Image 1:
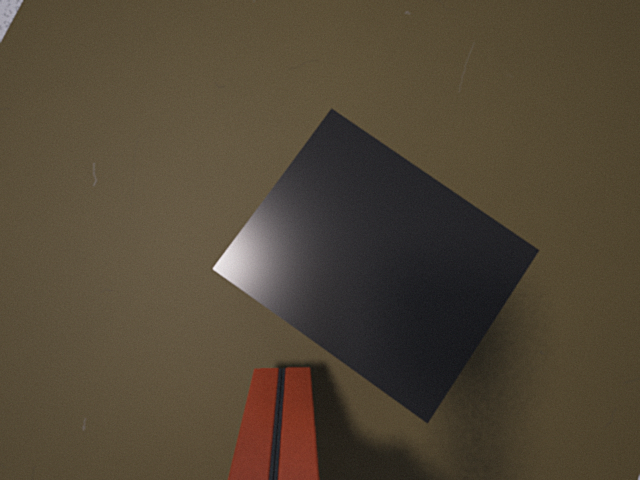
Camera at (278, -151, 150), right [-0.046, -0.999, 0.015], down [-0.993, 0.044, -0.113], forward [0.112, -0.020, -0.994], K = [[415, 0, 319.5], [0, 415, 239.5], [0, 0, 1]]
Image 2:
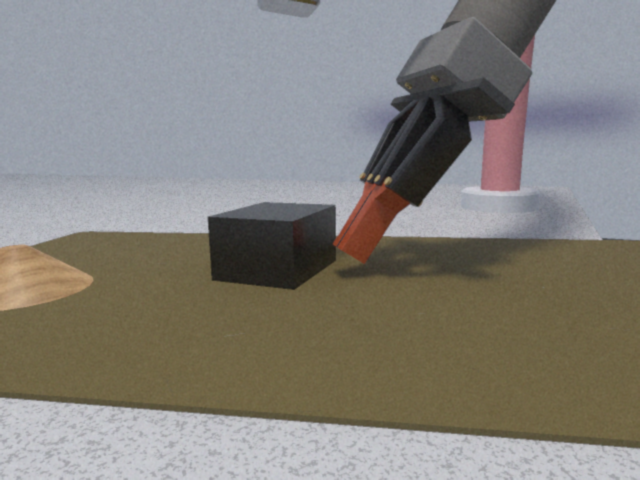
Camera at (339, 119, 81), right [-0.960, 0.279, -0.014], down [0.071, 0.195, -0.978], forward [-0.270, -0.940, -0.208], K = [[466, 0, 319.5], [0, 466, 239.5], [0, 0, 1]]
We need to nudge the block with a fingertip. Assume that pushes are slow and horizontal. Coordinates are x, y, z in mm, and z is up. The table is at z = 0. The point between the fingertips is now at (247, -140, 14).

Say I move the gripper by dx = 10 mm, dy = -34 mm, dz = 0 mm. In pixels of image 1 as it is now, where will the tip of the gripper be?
(390, 349)

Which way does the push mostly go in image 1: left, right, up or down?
right

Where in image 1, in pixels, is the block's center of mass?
(368, 263)

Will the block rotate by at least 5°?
Yes.
